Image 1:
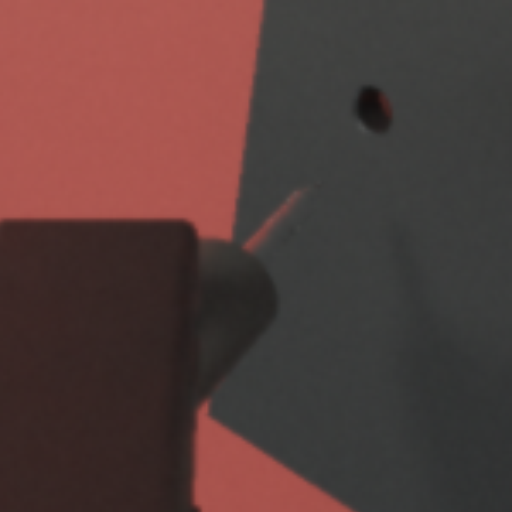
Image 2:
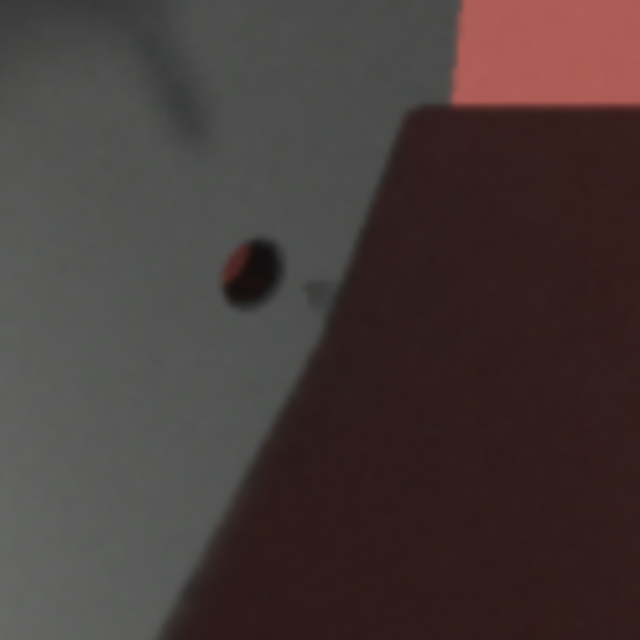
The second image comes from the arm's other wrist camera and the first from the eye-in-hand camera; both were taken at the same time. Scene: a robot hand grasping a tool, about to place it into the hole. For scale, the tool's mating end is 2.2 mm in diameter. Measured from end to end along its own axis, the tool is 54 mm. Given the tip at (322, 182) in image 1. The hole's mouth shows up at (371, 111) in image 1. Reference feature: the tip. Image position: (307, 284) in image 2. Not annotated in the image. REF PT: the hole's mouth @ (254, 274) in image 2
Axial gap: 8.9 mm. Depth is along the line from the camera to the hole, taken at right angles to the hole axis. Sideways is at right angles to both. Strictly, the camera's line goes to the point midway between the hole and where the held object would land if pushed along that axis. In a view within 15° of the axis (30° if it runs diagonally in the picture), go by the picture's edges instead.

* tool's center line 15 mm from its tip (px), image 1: (234, 278)
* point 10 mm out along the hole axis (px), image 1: (294, 141)
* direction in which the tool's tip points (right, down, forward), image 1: [0.48, -0.45, 0.75]
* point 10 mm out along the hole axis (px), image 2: (354, 333)
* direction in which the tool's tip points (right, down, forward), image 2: [-0.48, -0.13, 0.87]
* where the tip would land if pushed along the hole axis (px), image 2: (218, 233)
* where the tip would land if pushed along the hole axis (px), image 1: (390, 153)

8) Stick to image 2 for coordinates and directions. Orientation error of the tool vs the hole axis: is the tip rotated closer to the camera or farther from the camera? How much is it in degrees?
Hard to tell from this view: probably between 3.0 degrees closer and 28.0 degrees farther. A closer look or another angle would help.

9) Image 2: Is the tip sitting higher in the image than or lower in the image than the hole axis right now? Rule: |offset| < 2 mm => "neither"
neither

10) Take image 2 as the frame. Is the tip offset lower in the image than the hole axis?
no

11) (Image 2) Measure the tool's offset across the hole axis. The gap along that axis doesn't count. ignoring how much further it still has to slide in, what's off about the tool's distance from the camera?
it's too close

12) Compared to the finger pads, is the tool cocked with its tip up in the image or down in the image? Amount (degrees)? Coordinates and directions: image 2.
Unclear from this view: somewhere between 14.0 degrees up and 19.0 degrees down. A closer look or another angle would help.

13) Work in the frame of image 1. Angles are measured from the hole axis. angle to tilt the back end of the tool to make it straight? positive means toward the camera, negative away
-6.8°

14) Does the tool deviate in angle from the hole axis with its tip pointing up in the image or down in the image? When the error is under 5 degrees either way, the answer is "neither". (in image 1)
up
